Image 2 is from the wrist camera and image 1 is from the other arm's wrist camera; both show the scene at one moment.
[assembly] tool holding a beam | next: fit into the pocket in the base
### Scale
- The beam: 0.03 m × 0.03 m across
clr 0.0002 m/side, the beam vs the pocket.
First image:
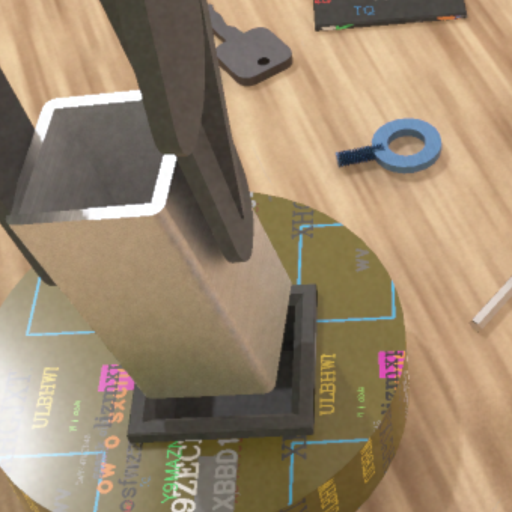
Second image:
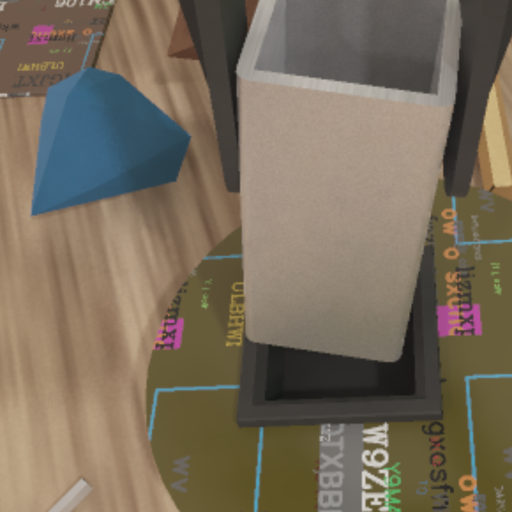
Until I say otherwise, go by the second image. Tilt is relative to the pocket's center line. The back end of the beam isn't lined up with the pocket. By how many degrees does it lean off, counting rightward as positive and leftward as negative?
+11°

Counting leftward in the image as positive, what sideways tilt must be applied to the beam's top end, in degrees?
11°

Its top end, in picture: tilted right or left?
right

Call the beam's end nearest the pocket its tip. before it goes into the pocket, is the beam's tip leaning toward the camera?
yes

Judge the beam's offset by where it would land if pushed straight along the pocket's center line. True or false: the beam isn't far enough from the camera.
False

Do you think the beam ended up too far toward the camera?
No

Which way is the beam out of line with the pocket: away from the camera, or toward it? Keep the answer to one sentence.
It is out of line away from the camera.

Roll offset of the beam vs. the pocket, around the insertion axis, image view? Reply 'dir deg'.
cw 7

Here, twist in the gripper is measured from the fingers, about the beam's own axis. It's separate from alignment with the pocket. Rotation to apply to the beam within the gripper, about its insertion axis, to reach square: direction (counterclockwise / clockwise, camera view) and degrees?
counterclockwise, 7°

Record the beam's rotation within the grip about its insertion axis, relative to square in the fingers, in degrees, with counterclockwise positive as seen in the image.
-7°
